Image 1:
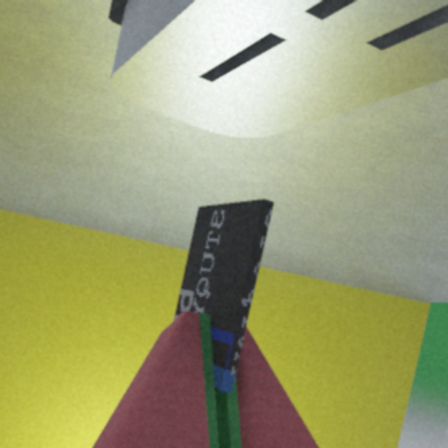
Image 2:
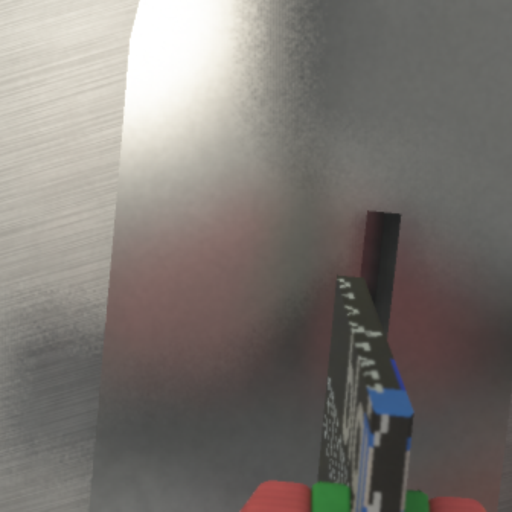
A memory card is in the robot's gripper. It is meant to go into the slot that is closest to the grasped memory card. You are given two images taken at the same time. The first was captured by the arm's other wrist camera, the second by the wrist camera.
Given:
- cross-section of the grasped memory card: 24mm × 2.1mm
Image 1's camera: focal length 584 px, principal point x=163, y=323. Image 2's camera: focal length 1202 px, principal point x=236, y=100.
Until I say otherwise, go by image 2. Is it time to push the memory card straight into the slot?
Not yet. Move the memory card 5 mm right and 1 mm to the far side. Then slide it straight in.
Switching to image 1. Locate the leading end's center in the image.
x=232, y=204
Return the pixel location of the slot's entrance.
x=237, y=60
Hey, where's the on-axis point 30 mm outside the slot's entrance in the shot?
x=201, y=227
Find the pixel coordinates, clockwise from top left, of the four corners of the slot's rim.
x=197, y=76, x=270, y=31, x=287, y=40, x=212, y=82
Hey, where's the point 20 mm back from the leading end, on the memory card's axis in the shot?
x=208, y=312
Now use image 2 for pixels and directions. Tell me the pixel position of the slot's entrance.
x=370, y=338
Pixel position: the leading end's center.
x=335, y=426
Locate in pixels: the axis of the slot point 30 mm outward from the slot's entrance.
x=407, y=457
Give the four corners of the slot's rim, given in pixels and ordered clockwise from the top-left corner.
x=367, y=210, x=401, y=213, x=373, y=463, x=340, y=459
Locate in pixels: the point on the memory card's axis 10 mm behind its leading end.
x=344, y=475
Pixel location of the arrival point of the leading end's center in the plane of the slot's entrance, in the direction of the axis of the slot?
x=320, y=336
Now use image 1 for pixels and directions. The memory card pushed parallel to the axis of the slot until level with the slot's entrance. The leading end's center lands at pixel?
x=261, y=70
